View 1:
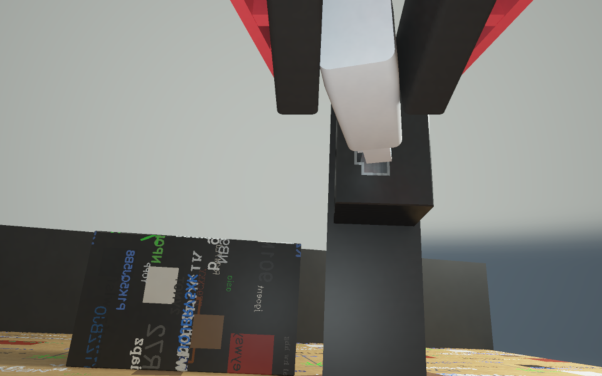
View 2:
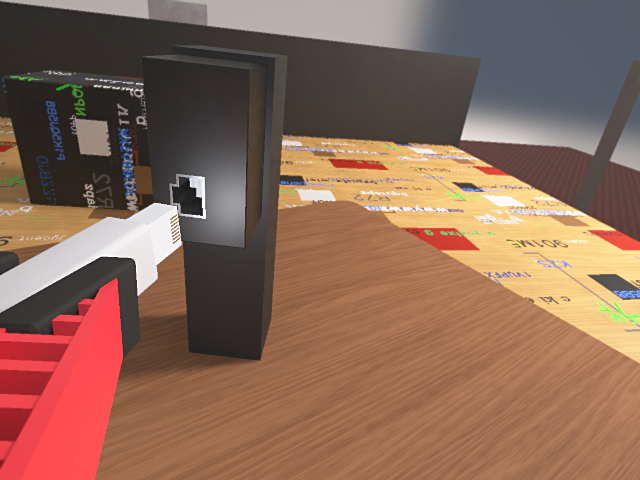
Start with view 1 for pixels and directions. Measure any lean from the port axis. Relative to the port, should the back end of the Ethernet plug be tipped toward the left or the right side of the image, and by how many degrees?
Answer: Toward the right side, 10 degrees
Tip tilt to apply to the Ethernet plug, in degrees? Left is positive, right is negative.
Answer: +10°
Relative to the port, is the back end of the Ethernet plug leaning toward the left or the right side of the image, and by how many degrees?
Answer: Toward the left side, 10 degrees
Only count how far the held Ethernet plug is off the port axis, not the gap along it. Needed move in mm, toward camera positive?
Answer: -2.9 mm
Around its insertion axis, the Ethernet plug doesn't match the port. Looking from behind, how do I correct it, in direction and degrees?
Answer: Clockwise by 3°
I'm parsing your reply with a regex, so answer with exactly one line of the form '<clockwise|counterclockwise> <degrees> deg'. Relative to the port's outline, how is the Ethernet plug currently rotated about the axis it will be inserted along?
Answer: counterclockwise 3 deg
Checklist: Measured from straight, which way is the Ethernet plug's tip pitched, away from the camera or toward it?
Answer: The tip is pitched 5° away from the camera.
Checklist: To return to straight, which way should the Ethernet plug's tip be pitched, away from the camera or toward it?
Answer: The tip should be pitched 5° toward the camera.
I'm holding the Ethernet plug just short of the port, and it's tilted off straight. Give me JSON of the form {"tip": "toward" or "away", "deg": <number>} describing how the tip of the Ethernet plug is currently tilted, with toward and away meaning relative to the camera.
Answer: {"tip": "away", "deg": 5}
